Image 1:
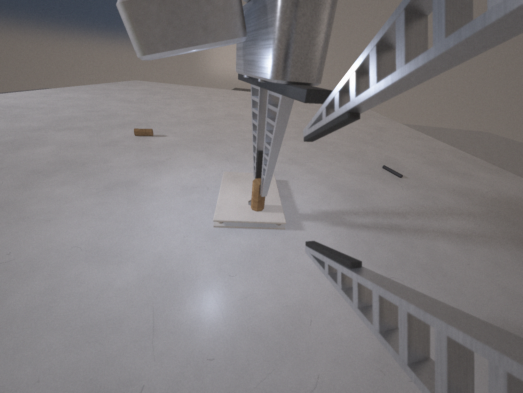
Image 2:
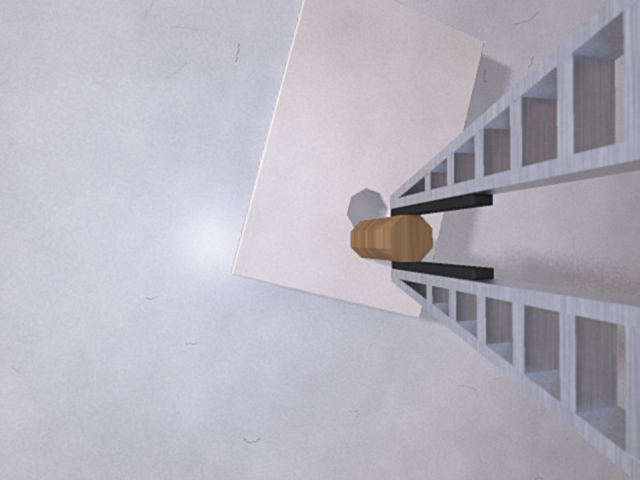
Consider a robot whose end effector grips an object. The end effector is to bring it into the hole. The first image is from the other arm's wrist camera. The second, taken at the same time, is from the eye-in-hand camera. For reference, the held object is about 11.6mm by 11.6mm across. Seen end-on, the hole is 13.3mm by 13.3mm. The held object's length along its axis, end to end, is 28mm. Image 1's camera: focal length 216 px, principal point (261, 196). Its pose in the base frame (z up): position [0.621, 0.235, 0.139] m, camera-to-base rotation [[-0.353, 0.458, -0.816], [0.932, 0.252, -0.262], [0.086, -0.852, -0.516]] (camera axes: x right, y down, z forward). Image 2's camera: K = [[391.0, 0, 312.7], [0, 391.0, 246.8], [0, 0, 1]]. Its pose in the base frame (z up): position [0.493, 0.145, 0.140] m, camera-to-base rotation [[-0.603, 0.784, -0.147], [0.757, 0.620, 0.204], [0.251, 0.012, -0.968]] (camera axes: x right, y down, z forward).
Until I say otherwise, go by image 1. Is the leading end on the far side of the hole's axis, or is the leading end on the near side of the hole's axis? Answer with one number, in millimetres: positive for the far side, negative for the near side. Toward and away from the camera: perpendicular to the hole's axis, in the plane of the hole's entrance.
-8.4

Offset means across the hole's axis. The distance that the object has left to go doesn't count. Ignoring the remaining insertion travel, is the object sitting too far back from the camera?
No.
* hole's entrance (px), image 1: (255, 202)
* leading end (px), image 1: (257, 207)
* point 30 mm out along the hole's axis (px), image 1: (257, 174)
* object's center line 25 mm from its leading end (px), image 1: (259, 184)
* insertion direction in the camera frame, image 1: [-0.09, 0.85, 0.52]
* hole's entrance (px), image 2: (369, 211)
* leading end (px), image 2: (367, 239)
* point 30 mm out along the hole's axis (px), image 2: (417, 202)
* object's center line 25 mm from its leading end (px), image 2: (406, 238)
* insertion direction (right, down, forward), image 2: [-0.25, -0.01, 0.97]
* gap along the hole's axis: 0.2 mm
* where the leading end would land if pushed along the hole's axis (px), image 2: (367, 239)
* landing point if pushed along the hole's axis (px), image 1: (257, 208)
